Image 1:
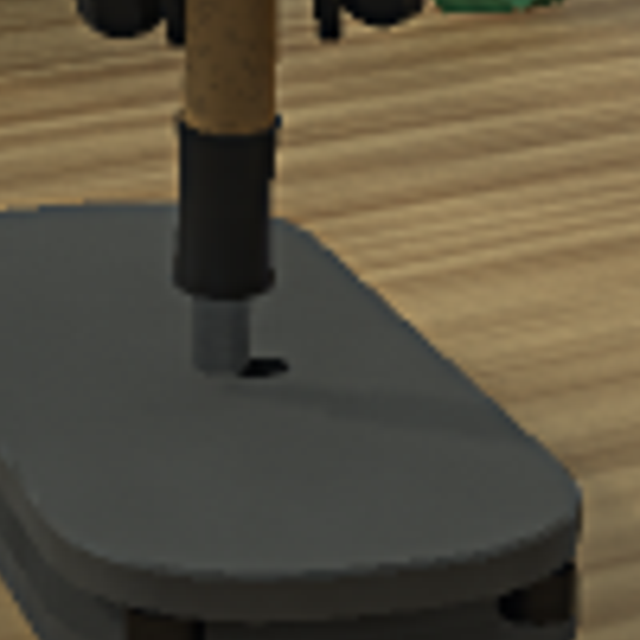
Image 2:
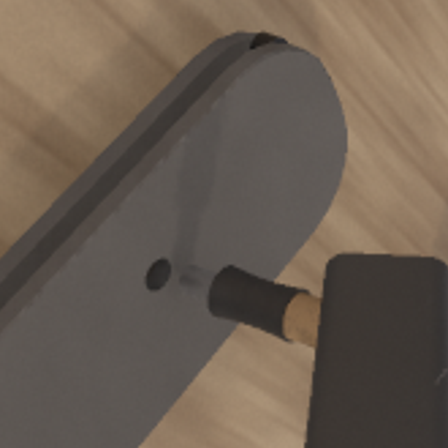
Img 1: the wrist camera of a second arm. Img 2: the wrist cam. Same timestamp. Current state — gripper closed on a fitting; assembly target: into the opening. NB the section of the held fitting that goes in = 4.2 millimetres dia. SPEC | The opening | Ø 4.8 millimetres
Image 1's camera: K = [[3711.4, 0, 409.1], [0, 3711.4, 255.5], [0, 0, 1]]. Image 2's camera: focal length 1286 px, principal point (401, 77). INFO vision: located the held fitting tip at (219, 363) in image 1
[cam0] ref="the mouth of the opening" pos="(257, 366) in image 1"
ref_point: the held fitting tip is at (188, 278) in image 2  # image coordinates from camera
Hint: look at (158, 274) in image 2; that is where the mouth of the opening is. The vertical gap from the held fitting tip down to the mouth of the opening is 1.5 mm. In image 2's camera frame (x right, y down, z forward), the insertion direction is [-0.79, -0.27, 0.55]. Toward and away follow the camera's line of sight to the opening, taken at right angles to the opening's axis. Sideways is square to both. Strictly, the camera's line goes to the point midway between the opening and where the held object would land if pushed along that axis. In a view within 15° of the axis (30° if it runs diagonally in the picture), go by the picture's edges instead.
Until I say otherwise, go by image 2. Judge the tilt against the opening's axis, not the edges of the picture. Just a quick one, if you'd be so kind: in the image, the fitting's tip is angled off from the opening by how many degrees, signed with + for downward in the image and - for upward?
+6°
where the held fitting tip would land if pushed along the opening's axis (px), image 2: (180, 275)
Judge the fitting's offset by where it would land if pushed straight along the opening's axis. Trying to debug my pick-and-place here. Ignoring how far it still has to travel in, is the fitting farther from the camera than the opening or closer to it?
Farther
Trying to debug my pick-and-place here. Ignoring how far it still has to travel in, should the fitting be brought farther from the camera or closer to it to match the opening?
Closer
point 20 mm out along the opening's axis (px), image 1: (257, 97)
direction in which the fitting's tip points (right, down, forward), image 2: [-0.85, -0.19, 0.49]
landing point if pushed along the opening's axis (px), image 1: (219, 382)
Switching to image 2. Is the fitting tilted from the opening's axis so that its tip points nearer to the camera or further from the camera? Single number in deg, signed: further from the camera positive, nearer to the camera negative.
-2
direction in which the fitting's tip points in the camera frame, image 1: [-0.05, 0.92, 0.39]
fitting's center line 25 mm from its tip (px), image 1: (231, 30)
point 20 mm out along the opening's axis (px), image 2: (266, 330)
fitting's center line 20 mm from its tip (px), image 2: (306, 318)
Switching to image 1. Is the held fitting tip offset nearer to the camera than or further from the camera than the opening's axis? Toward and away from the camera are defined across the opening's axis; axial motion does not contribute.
nearer
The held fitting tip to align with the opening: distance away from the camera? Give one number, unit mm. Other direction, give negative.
3.6
